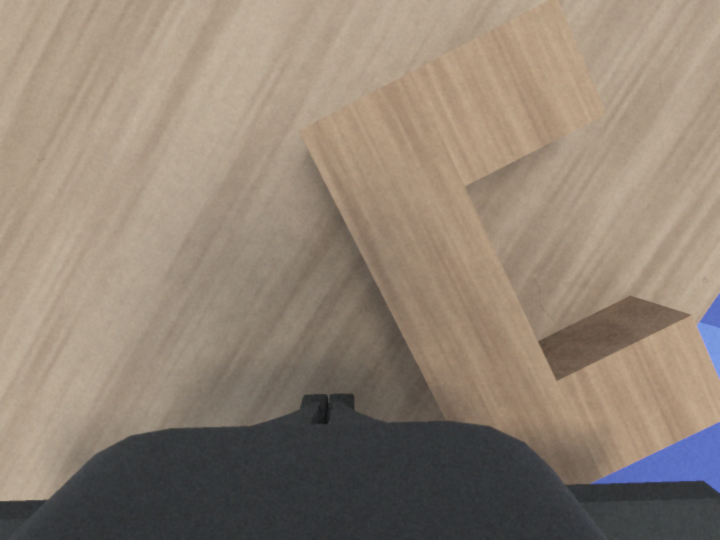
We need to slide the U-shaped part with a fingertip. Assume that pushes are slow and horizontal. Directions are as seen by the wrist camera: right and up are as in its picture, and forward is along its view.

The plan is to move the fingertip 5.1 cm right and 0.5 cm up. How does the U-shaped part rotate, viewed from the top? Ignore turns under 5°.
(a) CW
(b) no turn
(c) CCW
c
